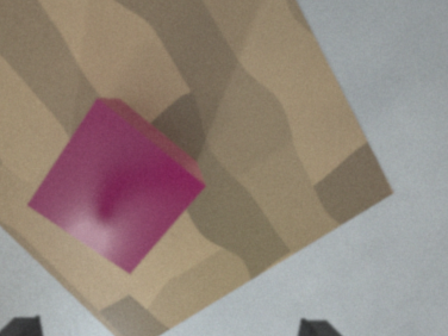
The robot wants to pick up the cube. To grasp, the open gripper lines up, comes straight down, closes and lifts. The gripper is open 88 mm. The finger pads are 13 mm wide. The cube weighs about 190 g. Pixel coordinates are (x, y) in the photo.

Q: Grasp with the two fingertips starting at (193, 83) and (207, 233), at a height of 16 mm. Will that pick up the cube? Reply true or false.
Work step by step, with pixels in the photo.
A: Way in: clear.
The fingers overlap it by 43 mm from their tips.
They meet a corner or a slope.
That's too steep for friction to hold.
Answer: false
